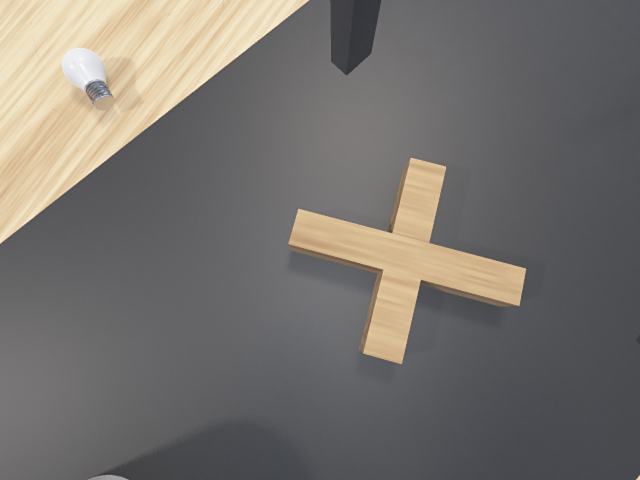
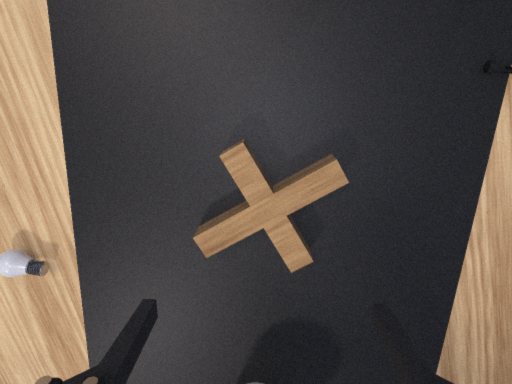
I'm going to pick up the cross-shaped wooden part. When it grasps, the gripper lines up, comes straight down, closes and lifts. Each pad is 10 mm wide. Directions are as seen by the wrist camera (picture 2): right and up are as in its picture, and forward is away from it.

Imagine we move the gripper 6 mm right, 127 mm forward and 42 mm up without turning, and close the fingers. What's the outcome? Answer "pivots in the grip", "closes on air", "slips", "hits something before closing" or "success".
success

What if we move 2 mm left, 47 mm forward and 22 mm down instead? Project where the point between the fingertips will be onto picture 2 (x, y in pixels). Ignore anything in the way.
(258, 320)

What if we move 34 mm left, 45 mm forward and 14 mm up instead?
(204, 260)

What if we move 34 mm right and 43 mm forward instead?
(320, 285)
